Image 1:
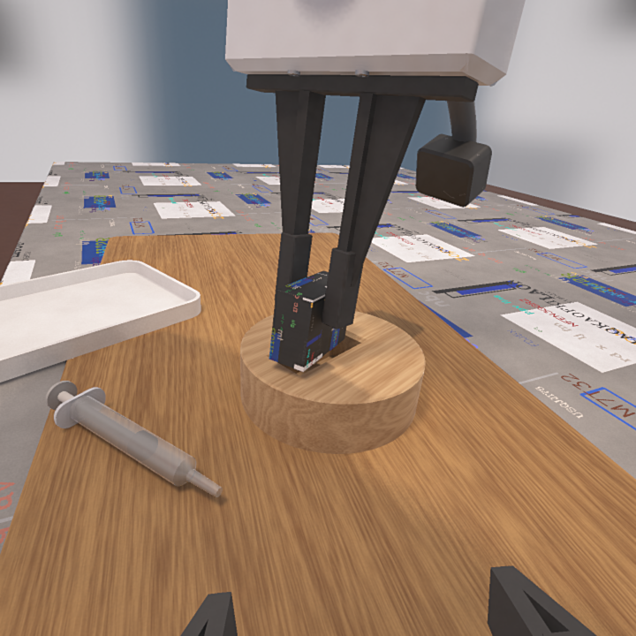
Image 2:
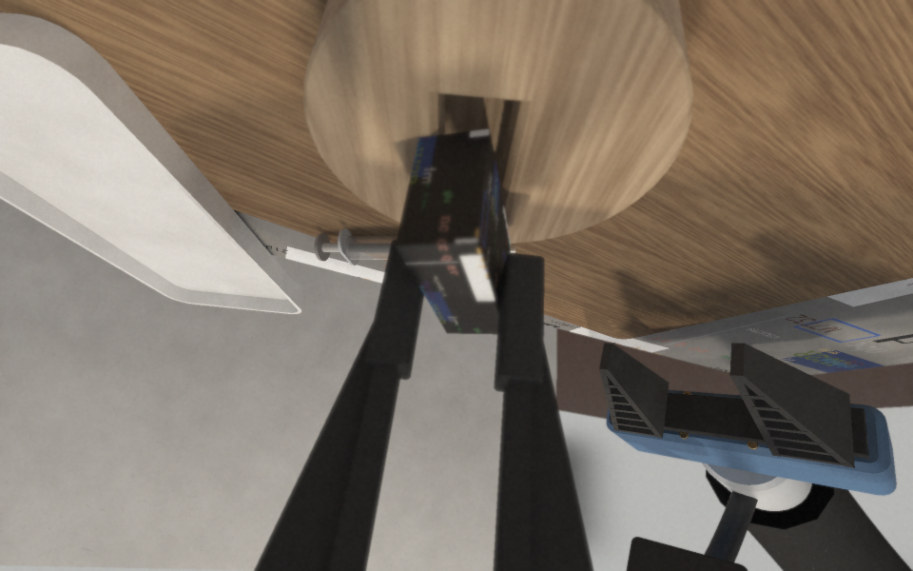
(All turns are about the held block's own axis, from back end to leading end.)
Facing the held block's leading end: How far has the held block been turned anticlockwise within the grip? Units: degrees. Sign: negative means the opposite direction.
-15
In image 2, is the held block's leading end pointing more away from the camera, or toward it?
away
